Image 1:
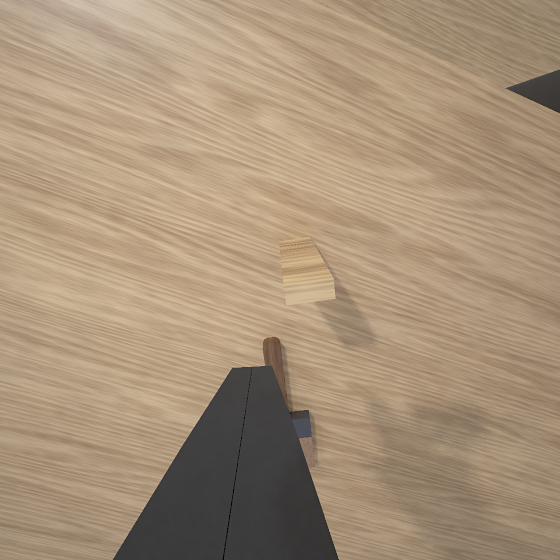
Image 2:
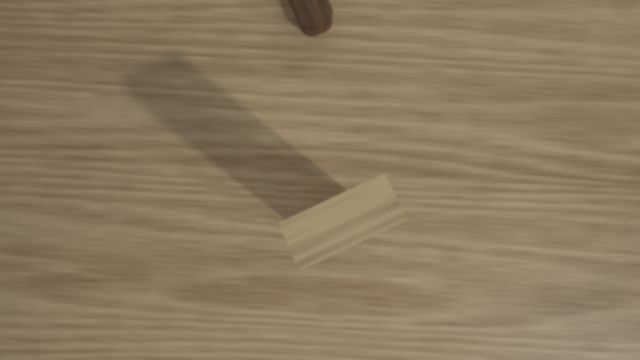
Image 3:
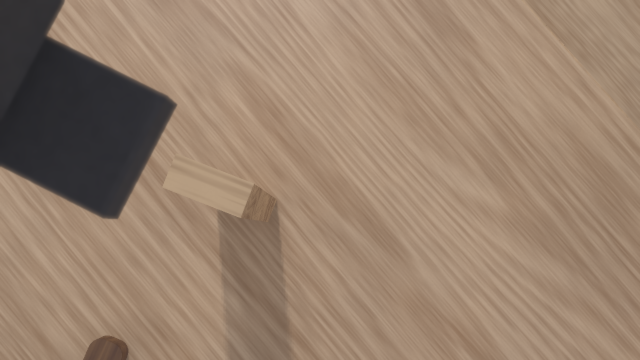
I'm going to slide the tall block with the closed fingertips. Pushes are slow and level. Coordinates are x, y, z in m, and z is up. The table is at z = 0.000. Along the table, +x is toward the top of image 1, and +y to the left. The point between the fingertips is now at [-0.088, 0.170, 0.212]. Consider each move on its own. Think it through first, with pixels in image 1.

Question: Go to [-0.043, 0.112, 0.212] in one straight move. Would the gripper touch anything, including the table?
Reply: Path of the gripper's tip: [253, 373] to [435, 248]
Height above the table: 0.212 m to 0.212 m
Nothing is in the way.
Answer: No

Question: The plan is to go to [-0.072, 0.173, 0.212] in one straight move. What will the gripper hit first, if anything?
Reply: Path of the gripper's tip: [253, 373] to [243, 333]
Height above the table: 0.212 m to 0.212 m
Nothing is in the way.
Answer: Nothing
